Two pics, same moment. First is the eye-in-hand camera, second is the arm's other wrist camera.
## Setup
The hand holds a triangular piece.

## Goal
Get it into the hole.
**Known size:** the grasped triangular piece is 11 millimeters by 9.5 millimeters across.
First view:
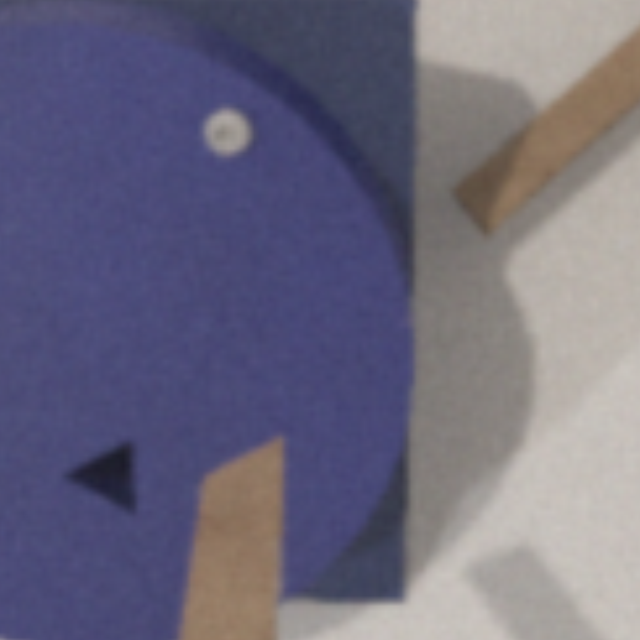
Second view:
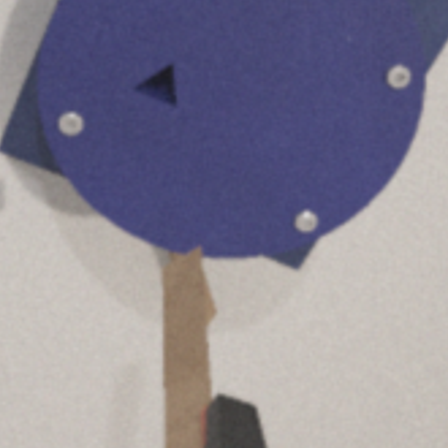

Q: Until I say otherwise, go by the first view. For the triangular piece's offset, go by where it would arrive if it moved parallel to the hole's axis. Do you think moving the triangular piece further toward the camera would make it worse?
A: Yes
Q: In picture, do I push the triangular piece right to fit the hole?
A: No
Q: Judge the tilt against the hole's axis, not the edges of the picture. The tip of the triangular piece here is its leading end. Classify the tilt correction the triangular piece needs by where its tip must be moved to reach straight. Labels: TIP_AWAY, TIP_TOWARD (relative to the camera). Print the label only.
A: TIP_TOWARD
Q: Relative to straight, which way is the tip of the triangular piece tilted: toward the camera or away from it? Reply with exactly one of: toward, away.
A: away
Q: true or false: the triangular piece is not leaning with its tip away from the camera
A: false
